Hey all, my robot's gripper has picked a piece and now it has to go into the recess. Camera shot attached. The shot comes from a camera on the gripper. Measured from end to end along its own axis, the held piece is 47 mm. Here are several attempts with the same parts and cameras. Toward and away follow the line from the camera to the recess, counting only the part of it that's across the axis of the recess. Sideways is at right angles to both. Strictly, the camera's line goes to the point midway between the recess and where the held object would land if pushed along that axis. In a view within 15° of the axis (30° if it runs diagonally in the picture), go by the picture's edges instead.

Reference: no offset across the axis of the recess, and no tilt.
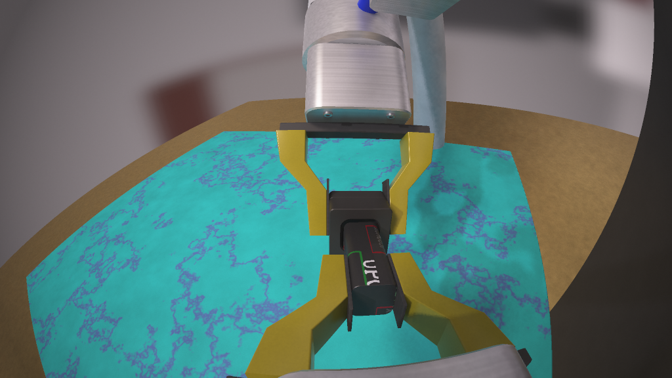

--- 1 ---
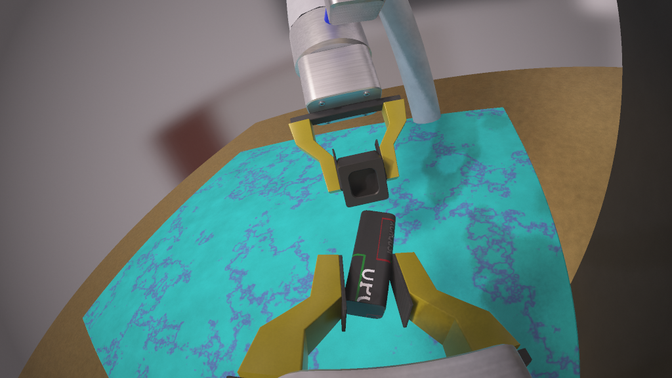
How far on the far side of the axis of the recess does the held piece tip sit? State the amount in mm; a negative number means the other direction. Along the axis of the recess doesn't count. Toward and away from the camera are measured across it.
-0.4

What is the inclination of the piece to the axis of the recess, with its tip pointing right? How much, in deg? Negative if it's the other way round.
21

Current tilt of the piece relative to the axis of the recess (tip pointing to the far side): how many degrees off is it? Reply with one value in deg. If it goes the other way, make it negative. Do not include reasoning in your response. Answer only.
-17
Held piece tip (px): (377, 222)
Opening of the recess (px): (364, 183)
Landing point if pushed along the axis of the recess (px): (363, 183)

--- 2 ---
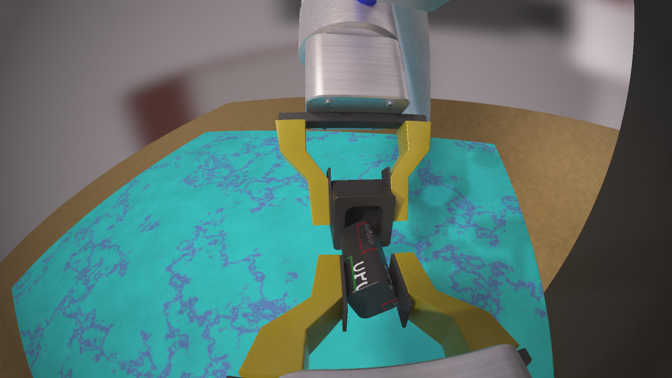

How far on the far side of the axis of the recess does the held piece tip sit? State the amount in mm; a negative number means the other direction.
4.7

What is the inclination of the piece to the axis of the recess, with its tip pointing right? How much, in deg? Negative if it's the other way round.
4

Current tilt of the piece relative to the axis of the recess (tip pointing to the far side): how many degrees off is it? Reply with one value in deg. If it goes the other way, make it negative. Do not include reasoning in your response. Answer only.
2
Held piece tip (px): (359, 236)
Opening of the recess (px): (364, 223)
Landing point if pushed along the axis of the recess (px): (359, 233)

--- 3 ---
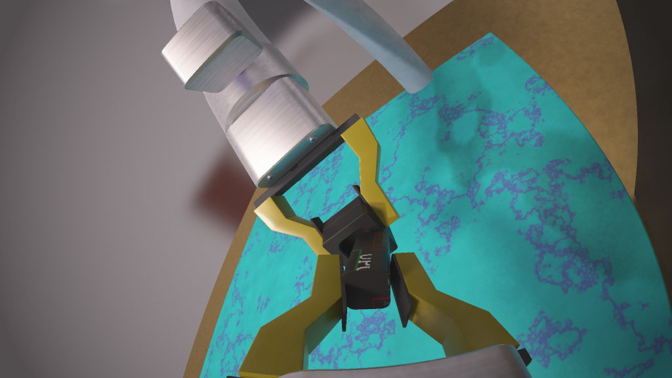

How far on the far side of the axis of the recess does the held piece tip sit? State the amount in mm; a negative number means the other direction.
-3.1

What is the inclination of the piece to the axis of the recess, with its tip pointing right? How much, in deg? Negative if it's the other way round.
9

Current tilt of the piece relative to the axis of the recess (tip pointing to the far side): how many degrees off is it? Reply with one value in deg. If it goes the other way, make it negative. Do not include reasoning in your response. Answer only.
17
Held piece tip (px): (373, 247)
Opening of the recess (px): (360, 247)
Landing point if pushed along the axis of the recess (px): (371, 240)

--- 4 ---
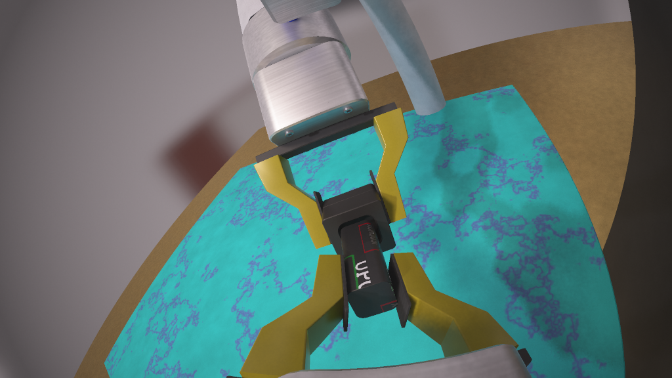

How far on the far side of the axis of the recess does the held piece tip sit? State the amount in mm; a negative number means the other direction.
0.3

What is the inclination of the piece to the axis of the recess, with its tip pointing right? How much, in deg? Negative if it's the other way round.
0

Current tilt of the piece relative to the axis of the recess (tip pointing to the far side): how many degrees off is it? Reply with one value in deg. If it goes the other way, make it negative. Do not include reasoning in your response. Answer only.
0
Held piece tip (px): (359, 236)
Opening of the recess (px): (360, 235)
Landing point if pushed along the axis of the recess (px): (359, 235)

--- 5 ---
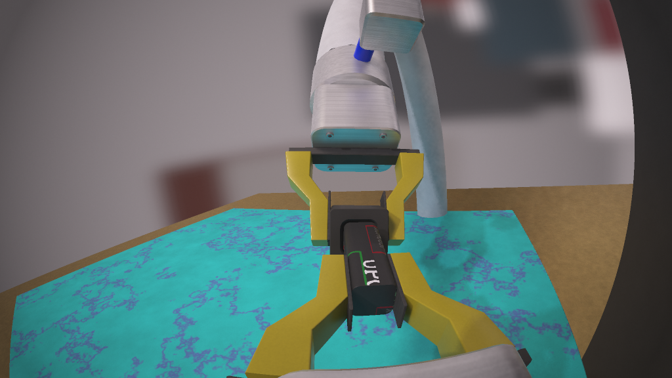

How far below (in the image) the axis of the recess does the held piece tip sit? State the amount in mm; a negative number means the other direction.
-1.9

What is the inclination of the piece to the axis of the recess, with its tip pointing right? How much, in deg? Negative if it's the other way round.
-2

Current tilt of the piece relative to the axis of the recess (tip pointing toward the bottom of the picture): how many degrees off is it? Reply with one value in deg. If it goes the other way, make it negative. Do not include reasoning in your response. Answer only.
-21
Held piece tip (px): (359, 236)
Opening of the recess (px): (359, 238)
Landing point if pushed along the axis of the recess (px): (359, 234)

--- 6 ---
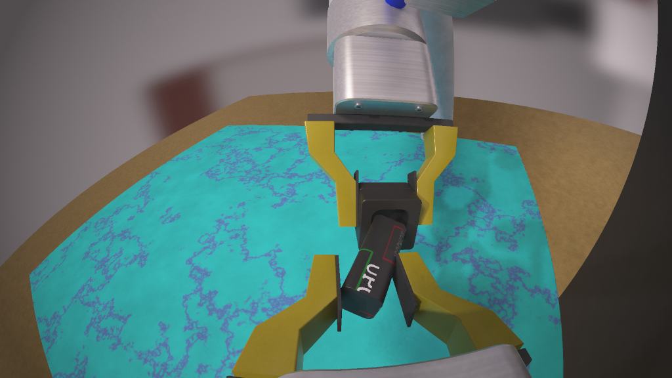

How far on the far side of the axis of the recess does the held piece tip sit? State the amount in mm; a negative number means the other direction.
-1.5

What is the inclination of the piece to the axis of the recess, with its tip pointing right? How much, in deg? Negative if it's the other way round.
26
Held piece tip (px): (386, 231)
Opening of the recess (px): (389, 226)
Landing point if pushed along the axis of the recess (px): (385, 226)

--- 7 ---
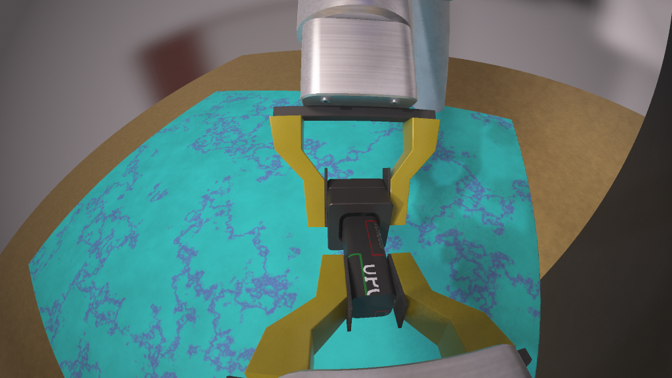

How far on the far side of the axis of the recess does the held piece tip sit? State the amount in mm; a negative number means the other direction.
0.1

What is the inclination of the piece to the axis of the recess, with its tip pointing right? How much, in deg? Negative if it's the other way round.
0

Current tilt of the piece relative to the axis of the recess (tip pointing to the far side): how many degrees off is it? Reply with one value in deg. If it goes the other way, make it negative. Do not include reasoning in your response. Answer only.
0
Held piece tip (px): (359, 229)
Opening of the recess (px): (359, 228)
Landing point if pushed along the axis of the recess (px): (359, 228)
